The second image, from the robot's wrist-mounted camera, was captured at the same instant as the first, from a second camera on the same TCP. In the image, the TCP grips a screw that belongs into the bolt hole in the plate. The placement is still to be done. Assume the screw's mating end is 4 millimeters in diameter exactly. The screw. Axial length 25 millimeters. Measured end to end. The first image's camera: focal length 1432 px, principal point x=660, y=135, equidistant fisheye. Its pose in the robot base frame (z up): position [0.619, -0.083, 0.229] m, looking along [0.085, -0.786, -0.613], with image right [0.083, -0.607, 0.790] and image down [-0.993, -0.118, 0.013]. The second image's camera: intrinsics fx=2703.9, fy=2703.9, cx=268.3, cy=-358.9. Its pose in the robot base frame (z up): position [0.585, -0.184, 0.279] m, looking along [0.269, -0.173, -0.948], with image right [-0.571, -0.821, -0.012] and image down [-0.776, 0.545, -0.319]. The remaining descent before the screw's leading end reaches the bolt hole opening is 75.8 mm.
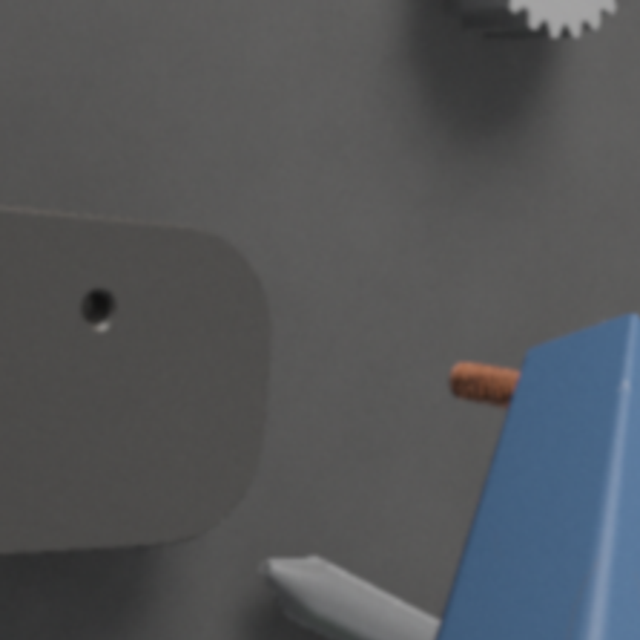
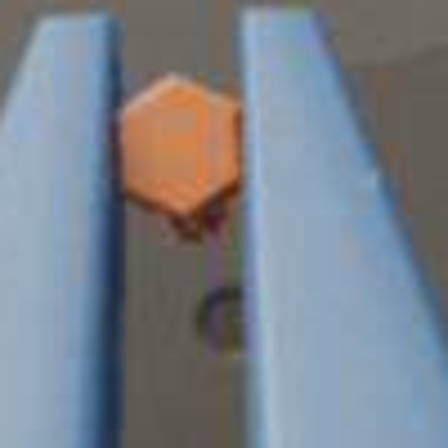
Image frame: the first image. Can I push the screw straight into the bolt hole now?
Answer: Yes. It's lined up and straight, so guide it straight in.
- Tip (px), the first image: x=461, y=380
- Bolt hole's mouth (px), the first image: x=98, y=309
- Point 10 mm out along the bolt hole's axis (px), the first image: x=133, y=317
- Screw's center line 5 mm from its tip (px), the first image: x=495, y=387
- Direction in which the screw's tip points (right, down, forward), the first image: [-0.79, -0.02, 0.61]
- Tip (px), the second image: x=196, y=210
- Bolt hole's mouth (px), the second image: x=232, y=321
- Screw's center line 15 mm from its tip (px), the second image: x=186, y=175
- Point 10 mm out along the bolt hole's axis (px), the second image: x=228, y=311
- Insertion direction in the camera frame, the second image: [0.01, 0.32, 0.95]
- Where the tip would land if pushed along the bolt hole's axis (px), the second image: x=230, y=318
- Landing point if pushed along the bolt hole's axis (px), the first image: x=99, y=307
